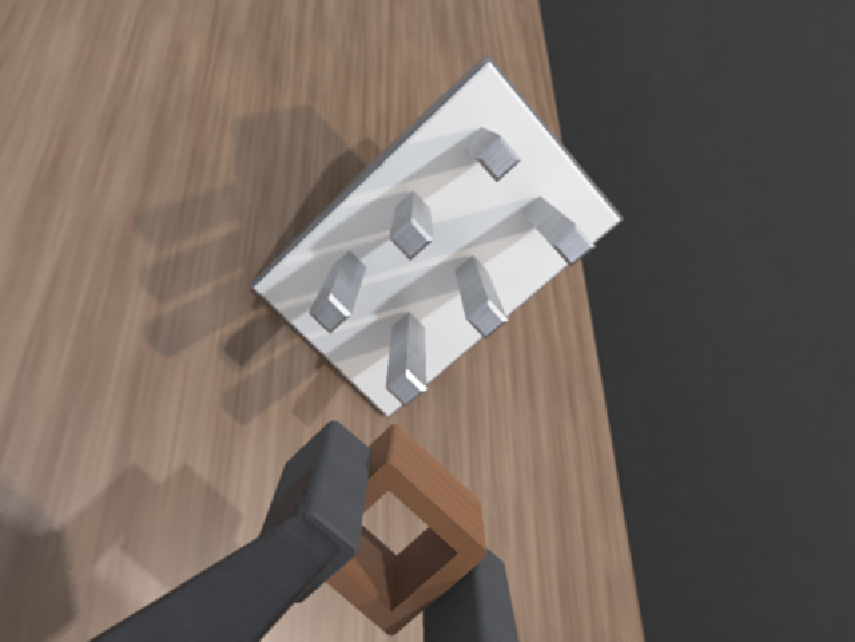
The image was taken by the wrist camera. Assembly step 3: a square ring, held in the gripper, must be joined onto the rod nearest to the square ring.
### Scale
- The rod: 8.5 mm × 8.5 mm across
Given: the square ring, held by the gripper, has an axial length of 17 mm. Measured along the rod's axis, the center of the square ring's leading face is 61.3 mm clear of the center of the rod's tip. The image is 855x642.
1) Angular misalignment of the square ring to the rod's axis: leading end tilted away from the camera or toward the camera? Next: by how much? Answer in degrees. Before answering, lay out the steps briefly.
If it were straight, the square ring would be seen about 34° from end-on
It's seen about 29° from end-on
Its back end leans 34 - 29 = 5° toward the camera, so its leading end points away from the camera
Answer: away, 5°
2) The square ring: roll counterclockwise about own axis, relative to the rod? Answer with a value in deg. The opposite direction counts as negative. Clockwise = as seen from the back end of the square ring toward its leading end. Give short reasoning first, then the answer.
Across its leading end, its midline runs from (351,462) to (439,541)
Matched to the rod, that would run from (353,460) to (437,542)
So it's rolled about 3° counterclockwise
Answer: +3
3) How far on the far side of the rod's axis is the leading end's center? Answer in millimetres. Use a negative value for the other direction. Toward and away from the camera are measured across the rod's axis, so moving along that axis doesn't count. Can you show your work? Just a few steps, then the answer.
Leading end at (396,502), rod at (405,390)
Gap along the axis ≈ 61.3 mm
Pushed straight on, it lands at (403,377)
Its miss has a component of 12.7 px toward the camera
Scale that way ≈ 3.21 px/mm
Offset = 12.7 / 3.21 = 4.0 mm
Answer: -4.0
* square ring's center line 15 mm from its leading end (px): (390,545)
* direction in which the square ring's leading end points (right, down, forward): [0.02, -0.24, 0.97]
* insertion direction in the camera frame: [-0.01, -0.32, 0.95]
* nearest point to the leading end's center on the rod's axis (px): (400,519)
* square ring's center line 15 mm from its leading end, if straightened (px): (393,551)
